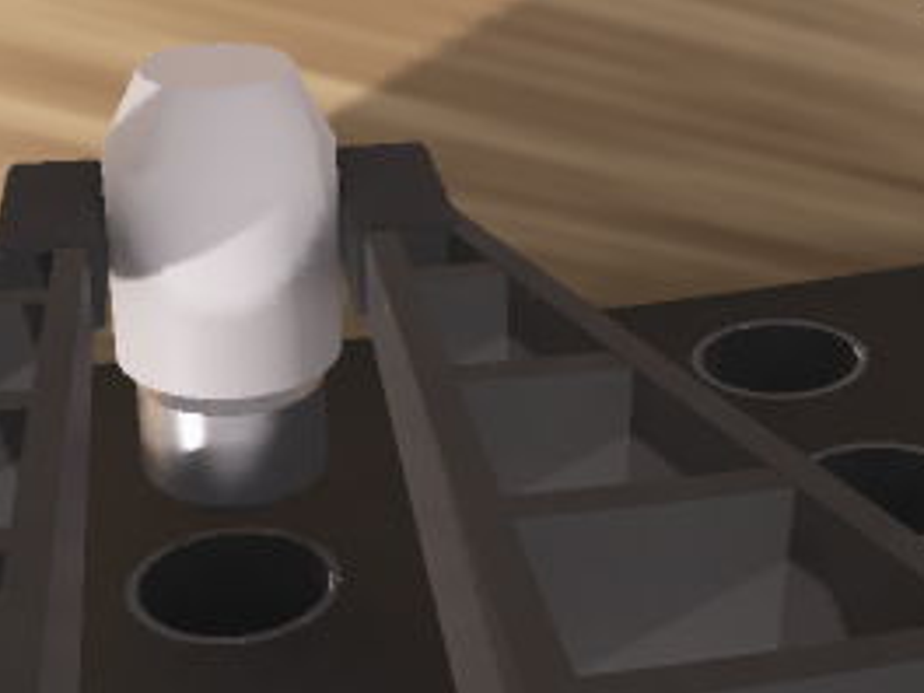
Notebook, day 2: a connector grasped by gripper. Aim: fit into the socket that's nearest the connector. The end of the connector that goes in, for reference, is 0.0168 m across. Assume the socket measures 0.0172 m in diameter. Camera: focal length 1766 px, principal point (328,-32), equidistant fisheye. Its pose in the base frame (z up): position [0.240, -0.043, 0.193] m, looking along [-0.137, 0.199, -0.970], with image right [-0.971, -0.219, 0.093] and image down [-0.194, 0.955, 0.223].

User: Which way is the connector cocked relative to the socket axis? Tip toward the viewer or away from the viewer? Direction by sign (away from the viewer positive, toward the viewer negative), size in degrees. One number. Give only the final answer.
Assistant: +1

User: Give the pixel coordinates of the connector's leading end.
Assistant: (236,481)

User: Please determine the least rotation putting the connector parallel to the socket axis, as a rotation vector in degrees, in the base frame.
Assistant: [1, 0, 3]

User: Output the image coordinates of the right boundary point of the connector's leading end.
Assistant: (300,477)

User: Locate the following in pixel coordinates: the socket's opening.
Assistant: (233,583)

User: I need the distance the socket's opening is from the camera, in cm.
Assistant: 16.0 cm

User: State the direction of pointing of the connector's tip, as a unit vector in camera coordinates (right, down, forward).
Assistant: [0.03, 0.97, 0.25]

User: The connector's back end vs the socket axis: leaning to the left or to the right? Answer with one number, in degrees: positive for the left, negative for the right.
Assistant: -3

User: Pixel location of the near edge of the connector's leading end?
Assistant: (240,515)

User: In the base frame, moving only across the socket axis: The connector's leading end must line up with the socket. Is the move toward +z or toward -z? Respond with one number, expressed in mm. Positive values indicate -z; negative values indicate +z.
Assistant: -7.2

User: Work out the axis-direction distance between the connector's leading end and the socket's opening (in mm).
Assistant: 6.4

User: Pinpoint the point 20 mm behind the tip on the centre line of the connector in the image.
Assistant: (225,284)

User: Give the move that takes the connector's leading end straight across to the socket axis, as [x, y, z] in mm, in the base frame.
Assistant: [1.2, 0.4, 7.2]

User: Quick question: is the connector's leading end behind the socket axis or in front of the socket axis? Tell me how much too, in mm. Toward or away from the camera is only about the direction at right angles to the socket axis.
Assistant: 7.2 mm behind

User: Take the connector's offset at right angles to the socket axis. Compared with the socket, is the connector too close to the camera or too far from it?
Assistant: Too far

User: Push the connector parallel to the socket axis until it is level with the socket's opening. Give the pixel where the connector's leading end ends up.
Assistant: (243,540)
